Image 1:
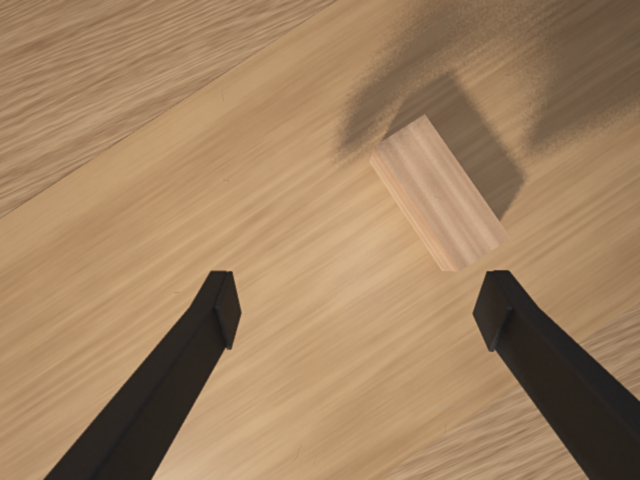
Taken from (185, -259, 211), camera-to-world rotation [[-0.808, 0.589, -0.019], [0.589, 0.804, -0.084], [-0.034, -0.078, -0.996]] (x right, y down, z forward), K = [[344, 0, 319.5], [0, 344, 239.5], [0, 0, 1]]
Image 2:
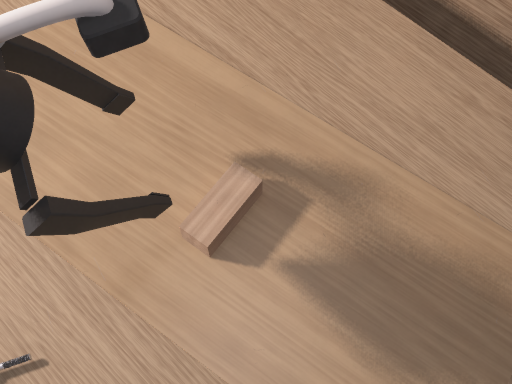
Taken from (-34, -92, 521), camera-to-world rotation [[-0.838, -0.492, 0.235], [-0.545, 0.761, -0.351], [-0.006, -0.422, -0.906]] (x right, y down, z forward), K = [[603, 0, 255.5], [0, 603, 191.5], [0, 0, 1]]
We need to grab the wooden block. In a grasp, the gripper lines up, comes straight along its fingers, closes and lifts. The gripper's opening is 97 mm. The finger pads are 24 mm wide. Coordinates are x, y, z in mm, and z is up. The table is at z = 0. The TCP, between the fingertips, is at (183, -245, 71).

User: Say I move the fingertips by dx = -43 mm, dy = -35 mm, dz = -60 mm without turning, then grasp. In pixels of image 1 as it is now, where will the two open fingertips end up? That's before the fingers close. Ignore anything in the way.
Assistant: (290, 194) and (456, 193)

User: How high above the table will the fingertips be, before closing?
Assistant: 11 mm

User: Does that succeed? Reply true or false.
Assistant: false
